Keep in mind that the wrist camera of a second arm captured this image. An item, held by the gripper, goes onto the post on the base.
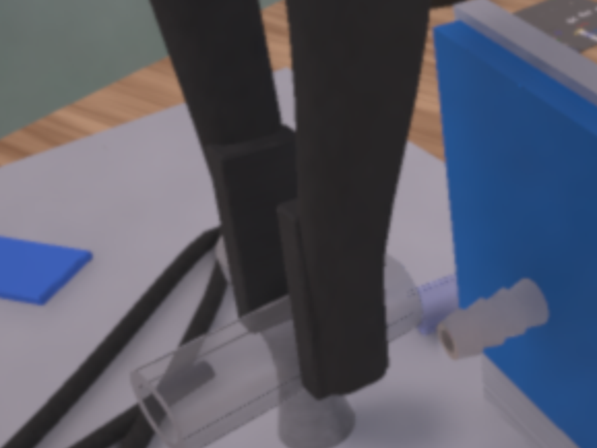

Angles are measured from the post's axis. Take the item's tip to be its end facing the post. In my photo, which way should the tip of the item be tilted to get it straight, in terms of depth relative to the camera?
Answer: Toward the camera
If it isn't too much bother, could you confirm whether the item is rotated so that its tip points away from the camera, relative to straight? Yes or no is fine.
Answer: Yes
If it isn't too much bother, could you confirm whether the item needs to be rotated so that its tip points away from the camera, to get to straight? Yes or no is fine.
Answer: No
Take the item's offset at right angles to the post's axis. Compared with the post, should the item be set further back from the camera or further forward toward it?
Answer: Further back
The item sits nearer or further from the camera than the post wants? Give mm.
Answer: Nearer, 4.4 mm.
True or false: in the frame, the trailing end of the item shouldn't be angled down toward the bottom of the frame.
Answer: True
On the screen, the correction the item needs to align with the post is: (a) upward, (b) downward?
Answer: (b) downward
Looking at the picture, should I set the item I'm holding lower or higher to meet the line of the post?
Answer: lower
